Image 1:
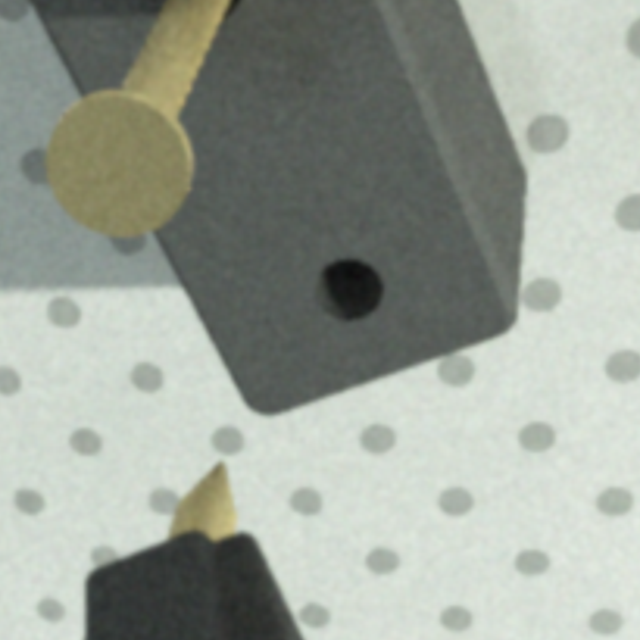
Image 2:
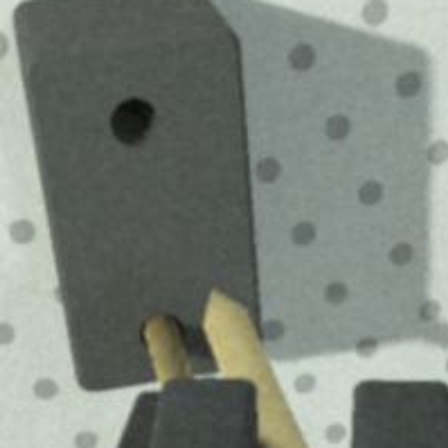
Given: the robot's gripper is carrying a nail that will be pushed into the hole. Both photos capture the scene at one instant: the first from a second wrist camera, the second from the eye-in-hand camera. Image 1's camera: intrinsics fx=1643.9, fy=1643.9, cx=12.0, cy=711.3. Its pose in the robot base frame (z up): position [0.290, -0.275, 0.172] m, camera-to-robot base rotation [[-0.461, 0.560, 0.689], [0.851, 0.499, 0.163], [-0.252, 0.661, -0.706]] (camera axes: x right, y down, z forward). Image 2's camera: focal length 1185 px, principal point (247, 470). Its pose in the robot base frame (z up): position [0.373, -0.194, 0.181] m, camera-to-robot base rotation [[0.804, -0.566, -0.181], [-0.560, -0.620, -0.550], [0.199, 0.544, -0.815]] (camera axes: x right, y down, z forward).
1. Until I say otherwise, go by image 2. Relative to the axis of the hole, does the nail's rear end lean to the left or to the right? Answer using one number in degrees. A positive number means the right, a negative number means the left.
0
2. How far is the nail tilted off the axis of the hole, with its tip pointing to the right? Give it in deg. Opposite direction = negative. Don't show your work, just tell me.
0
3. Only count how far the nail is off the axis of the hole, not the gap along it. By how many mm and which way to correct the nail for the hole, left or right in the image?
1.1 mm left
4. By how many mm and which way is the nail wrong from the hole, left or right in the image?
1.1 mm right
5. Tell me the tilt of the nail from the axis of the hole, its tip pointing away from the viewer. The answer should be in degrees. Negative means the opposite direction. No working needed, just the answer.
0
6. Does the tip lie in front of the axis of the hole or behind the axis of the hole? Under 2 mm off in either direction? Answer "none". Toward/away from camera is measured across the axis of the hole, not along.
behind
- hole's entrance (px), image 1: (348, 290)
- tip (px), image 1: (221, 464)
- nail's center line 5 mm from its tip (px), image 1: (210, 502)
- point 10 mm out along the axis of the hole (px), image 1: (336, 343)
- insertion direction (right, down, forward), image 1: [0.25, -0.66, 0.71]
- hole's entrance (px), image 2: (134, 122)
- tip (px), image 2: (214, 293)
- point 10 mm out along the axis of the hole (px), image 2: (144, 148)
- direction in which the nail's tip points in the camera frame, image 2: [-0.20, -0.54, 0.82]
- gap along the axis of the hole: 37.8 mm
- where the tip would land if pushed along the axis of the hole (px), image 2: (164, 172)
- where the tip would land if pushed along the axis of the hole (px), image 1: (287, 237)
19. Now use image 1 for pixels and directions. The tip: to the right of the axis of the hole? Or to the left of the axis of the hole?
left
